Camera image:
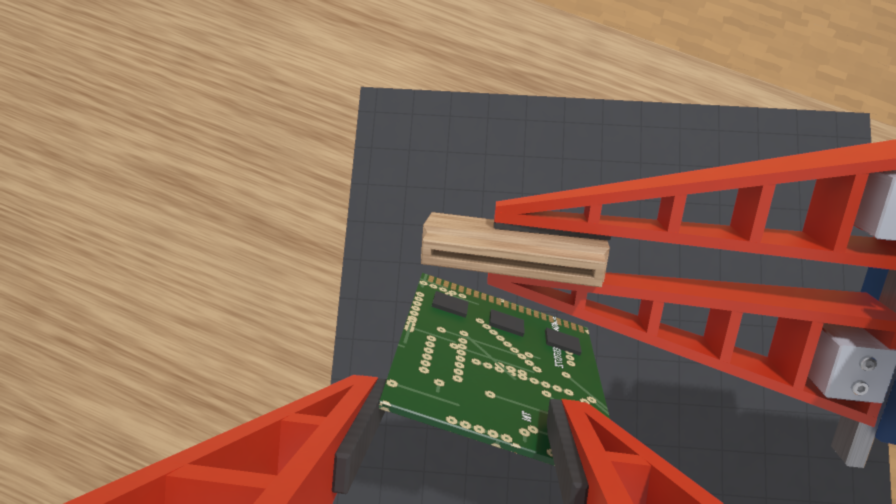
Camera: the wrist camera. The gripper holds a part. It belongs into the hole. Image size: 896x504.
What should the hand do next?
Swing the part's tail end 3° left, pivoting on its leading end. Twist it 13° counterclockwise, as seen from its tail end. Shift the part 5.3 mm toward the camera. Then slide it straight in.
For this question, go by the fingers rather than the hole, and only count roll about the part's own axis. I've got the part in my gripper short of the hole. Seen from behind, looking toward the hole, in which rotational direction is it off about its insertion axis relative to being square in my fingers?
Clockwise
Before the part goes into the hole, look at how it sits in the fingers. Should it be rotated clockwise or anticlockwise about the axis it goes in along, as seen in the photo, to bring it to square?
It should be rotated anticlockwise.
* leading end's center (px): [504, 302]
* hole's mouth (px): [511, 263]
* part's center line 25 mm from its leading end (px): [503, 351]
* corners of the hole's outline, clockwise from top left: [430, 249], [594, 270], [593, 277], [430, 257]
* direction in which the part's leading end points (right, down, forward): [0.09, -0.35, 0.93]
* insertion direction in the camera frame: [0.14, -0.31, 0.94]
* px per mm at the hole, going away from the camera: 3.4
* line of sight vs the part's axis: 25°
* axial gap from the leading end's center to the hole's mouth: 15.5 mm
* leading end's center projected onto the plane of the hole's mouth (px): [507, 281]
